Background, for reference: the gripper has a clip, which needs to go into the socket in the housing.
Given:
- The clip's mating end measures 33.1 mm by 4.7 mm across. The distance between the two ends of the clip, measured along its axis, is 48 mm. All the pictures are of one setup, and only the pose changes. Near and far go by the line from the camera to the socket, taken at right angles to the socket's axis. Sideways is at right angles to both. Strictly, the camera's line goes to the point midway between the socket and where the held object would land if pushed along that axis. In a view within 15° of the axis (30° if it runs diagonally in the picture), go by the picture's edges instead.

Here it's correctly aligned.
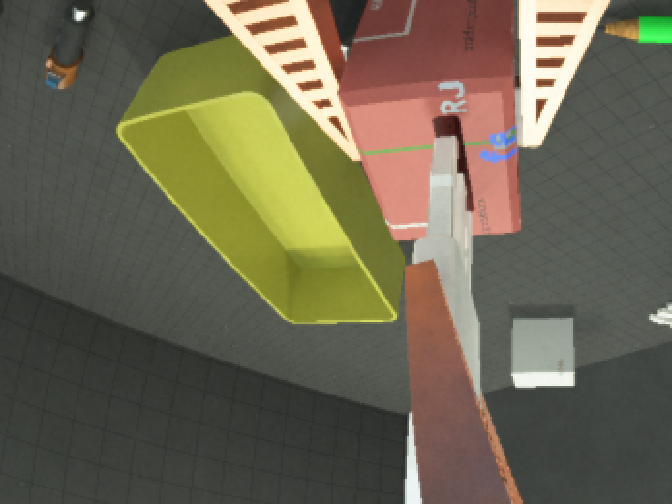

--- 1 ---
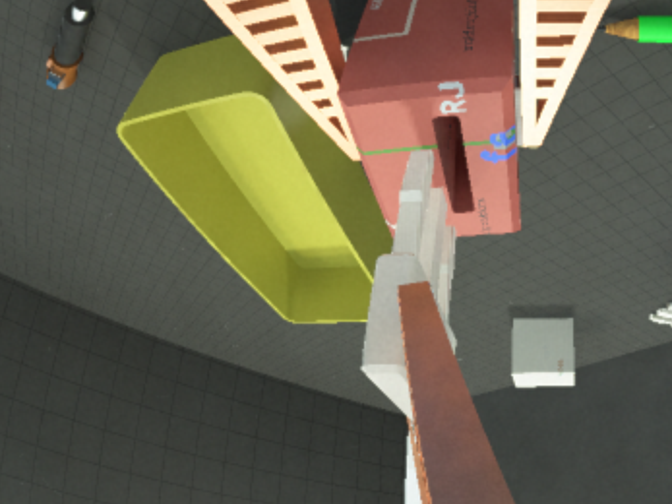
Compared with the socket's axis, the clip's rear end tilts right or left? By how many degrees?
3 degrees left

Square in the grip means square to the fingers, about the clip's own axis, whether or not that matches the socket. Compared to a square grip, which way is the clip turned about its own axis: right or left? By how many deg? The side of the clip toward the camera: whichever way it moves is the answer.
16 degrees left

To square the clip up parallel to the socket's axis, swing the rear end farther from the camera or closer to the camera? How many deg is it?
0 degrees
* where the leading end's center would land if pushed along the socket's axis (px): (437, 170)
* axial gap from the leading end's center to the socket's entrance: 7.5 mm

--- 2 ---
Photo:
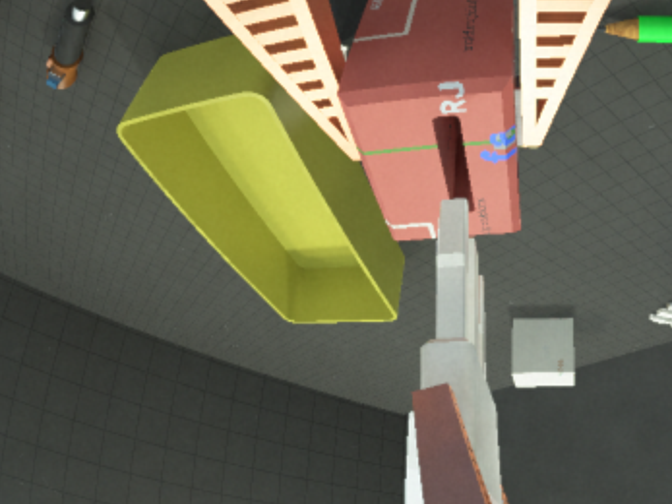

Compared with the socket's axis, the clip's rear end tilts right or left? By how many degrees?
0 degrees

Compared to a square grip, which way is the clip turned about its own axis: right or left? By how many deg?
0 degrees

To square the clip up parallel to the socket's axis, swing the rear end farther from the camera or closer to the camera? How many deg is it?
0 degrees
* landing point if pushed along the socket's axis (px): (467, 146)
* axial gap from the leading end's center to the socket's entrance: 26.5 mm

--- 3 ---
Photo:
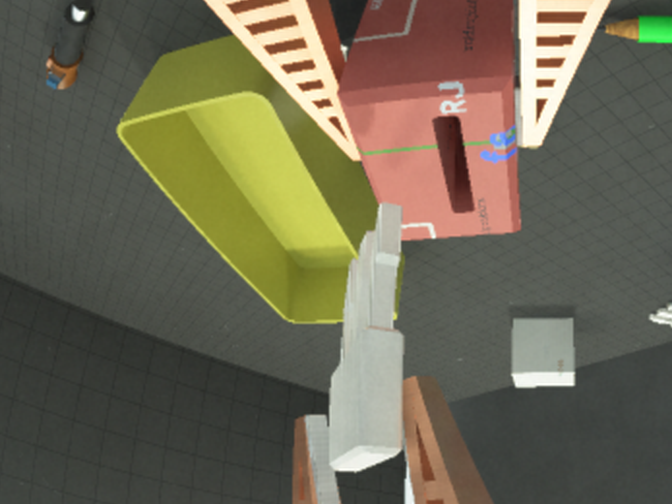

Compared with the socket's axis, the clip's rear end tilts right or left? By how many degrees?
1 degree left

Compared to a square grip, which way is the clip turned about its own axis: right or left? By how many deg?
23 degrees left

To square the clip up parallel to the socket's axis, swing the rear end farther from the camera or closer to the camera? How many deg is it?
4 degrees closer
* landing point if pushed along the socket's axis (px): (382, 179)
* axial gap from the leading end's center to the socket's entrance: 16.8 mm

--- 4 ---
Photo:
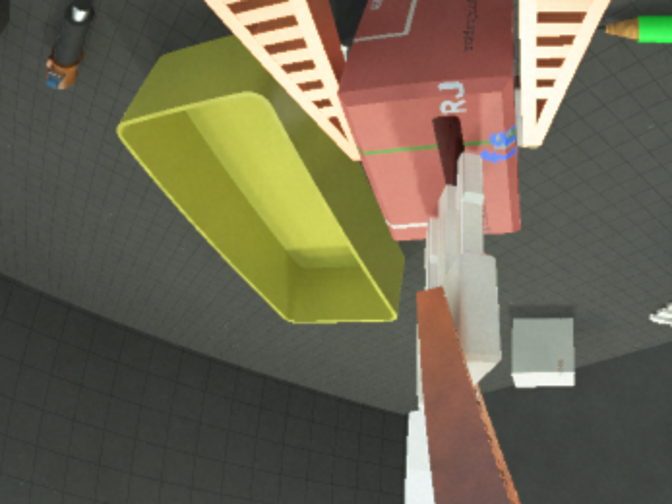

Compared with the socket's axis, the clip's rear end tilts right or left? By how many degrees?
2 degrees right

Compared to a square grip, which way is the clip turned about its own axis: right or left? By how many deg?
26 degrees right

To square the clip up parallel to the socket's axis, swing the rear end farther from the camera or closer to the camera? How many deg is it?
2 degrees closer
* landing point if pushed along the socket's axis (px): (452, 186)
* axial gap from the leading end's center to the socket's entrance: 1.9 mm

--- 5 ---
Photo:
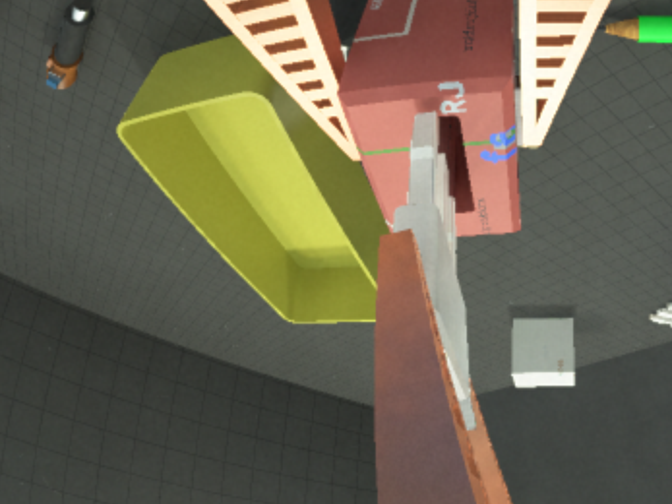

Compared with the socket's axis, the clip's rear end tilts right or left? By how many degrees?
2 degrees right

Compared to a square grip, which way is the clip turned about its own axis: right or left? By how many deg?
0 degrees

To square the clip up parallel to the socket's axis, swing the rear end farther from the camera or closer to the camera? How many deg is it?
3 degrees farther
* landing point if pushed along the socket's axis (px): (437, 154)
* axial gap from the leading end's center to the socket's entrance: 2.7 mm

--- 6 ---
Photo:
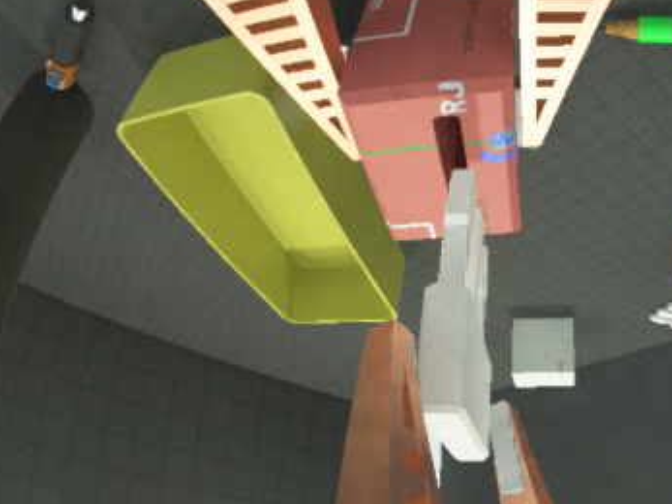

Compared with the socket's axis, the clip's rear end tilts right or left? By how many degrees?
4 degrees left

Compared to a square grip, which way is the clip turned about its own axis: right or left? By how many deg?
19 degrees right

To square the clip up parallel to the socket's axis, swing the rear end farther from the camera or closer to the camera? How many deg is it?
0 degrees
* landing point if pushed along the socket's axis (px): (473, 165)
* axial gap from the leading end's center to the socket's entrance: 14.5 mm

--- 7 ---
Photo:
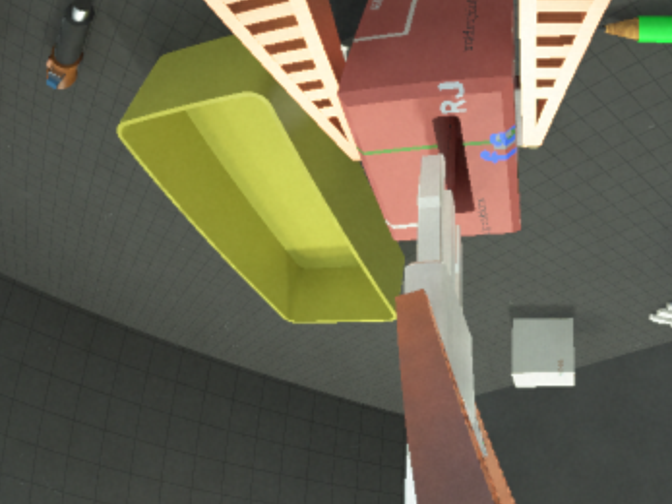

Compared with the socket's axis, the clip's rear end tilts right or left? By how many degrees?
2 degrees right

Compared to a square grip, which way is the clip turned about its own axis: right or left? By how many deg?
0 degrees

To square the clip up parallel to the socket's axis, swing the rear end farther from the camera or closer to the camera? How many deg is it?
1 degree closer
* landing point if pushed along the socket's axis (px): (444, 175)
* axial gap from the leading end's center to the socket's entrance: 6.7 mm
